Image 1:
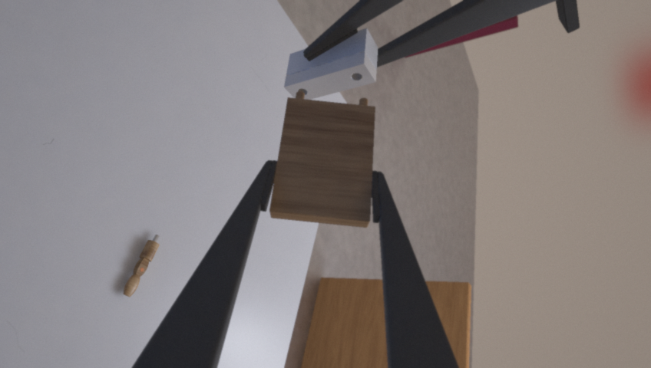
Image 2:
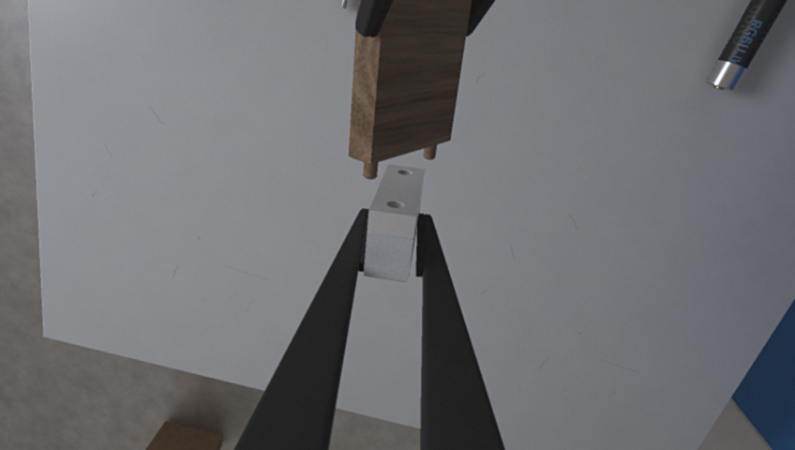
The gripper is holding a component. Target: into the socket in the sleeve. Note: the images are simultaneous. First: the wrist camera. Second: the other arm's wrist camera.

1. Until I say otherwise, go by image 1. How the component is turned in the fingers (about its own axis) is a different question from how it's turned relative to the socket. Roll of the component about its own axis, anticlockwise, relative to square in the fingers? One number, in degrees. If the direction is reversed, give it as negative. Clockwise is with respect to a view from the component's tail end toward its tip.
0
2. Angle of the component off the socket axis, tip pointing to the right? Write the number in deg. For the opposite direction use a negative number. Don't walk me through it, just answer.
-1
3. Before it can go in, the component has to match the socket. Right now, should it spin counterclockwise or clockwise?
counterclockwise
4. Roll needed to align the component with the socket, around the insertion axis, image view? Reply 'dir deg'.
ccw 32
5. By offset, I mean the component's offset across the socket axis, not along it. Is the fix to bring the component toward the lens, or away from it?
Away from the lens, 1.4 mm.
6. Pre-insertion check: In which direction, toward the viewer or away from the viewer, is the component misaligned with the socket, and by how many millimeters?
Toward the viewer, 1.4 mm
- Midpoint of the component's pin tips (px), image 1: (332, 96)
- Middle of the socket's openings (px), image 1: (328, 84)
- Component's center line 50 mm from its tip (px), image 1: (323, 184)
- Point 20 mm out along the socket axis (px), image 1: (324, 116)
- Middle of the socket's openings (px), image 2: (400, 187)
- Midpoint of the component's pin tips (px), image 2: (401, 167)
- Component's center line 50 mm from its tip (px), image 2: (419, 5)
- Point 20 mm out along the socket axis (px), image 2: (406, 130)
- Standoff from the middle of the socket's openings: 8.2 mm
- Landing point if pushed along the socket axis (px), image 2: (399, 189)
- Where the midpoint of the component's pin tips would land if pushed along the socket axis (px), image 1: (333, 83)
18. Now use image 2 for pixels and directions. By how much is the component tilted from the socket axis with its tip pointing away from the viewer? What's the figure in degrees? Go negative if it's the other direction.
1
